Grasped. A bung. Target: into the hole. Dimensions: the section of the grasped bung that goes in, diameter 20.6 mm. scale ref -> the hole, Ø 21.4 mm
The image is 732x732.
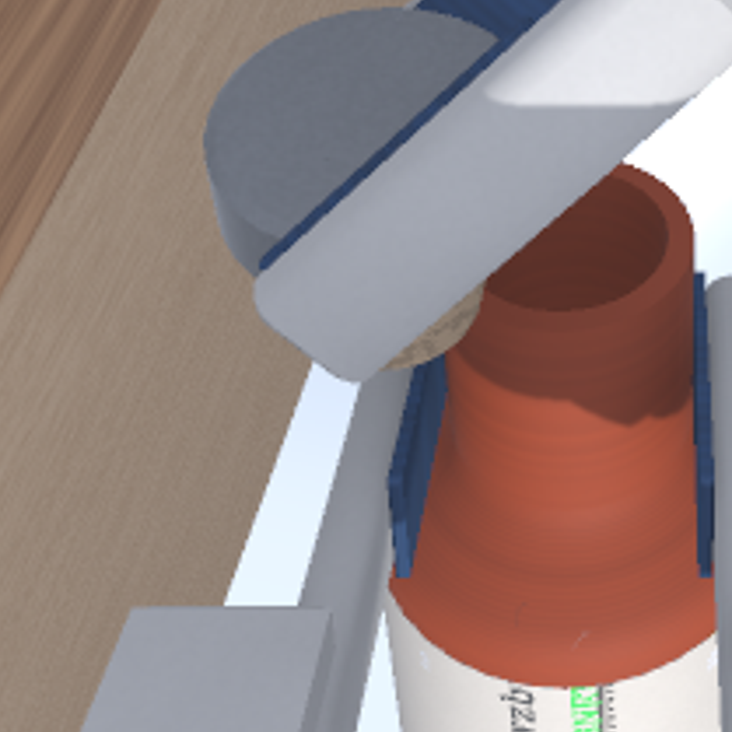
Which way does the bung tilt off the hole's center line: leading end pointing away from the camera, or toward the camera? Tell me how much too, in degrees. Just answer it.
Away, 9 degrees
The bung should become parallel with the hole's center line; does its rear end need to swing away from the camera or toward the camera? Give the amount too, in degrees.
Away, 9 degrees
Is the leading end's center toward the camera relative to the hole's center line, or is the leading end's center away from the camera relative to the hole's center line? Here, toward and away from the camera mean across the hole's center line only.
Toward
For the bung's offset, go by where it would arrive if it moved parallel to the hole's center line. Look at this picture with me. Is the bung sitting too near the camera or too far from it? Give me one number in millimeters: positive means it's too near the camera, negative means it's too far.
+7.4 mm
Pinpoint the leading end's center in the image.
(393,293)
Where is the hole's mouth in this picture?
(565,235)
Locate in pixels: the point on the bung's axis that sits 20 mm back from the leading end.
(379,149)
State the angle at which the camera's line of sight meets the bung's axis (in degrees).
38 degrees
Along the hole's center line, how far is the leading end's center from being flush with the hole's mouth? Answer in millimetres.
1.8 mm
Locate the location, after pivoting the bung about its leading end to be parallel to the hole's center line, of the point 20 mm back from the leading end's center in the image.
(373,126)
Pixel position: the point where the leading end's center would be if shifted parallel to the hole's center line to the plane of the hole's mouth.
(394,307)
